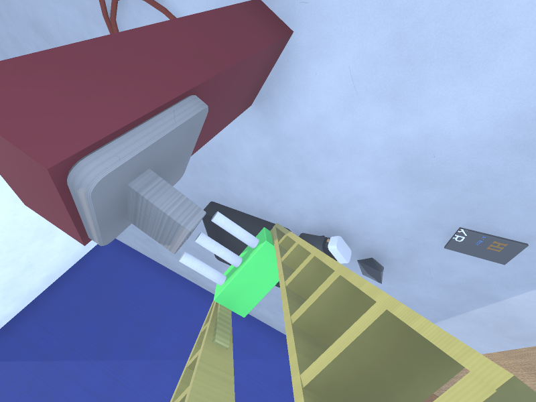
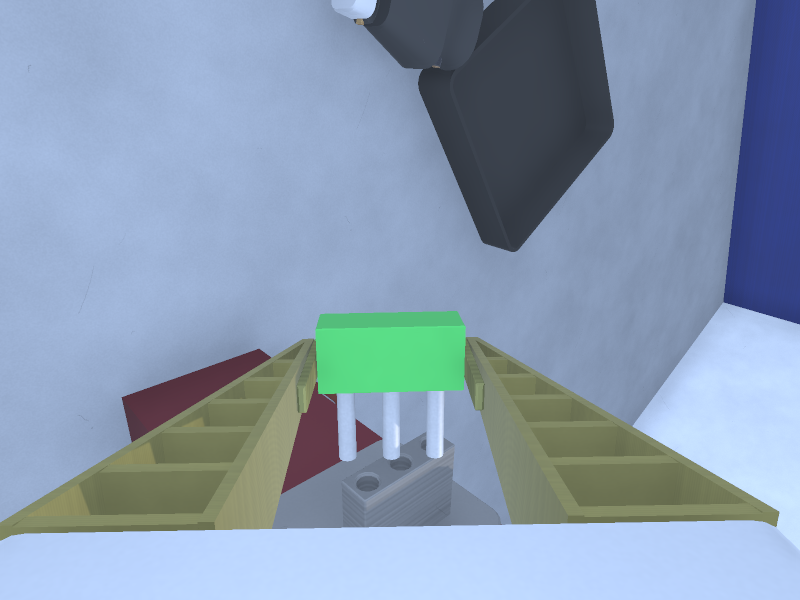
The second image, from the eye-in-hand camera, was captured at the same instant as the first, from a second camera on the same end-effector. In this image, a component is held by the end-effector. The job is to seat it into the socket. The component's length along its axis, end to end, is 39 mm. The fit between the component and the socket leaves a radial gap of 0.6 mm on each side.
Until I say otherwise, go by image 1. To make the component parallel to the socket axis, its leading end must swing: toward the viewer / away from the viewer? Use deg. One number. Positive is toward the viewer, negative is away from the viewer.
-6.6

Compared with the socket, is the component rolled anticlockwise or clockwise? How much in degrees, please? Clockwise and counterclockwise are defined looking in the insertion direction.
39.4° clockwise

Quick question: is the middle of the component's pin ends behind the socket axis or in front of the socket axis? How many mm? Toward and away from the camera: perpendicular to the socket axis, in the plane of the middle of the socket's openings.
2.2 mm in front

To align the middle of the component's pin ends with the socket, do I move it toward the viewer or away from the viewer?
Away

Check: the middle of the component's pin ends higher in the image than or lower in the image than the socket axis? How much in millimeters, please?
1.8 mm higher

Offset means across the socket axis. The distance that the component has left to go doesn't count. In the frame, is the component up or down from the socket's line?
It's up from the line in the frame.

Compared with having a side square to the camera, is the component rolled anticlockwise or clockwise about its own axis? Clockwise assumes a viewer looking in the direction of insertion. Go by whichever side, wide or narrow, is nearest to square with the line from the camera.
Anticlockwise
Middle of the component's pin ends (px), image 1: (197, 236)
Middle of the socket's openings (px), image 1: (189, 235)
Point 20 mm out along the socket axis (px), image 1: (225, 263)
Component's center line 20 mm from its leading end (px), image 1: (235, 260)
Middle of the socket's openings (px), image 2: (400, 461)
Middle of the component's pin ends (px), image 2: (391, 455)
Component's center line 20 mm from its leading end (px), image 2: (390, 388)
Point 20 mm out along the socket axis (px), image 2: (401, 401)
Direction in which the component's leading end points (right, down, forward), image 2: [0.01, 0.96, 0.27]
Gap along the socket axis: 3.1 mm
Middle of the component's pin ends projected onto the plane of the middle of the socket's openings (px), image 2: (391, 464)
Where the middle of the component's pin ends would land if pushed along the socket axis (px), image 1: (191, 232)
